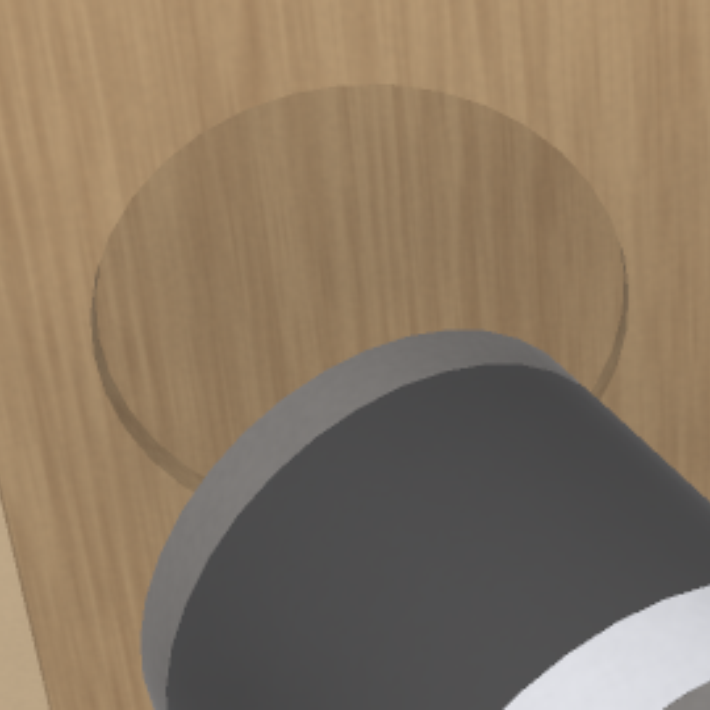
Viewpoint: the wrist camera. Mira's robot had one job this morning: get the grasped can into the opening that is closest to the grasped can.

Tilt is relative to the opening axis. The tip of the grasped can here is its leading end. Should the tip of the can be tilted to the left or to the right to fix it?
The tip should be tilted to the right.

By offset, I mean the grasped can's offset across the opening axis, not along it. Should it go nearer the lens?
Yes

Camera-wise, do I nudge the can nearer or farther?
nearer

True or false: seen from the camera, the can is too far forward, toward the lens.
False
